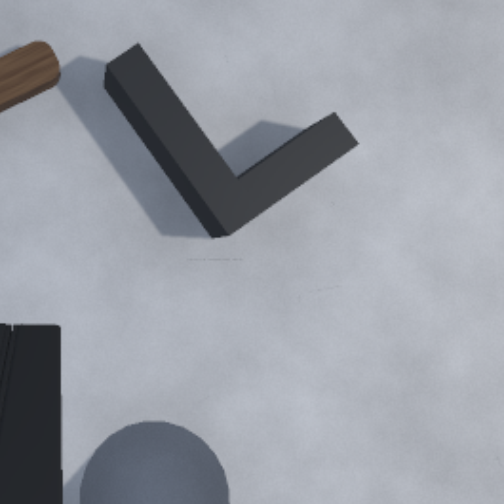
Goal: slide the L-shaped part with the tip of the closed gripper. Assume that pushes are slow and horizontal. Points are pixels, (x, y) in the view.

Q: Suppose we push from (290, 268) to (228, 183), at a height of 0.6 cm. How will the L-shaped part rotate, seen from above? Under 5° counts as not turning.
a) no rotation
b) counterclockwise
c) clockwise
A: a
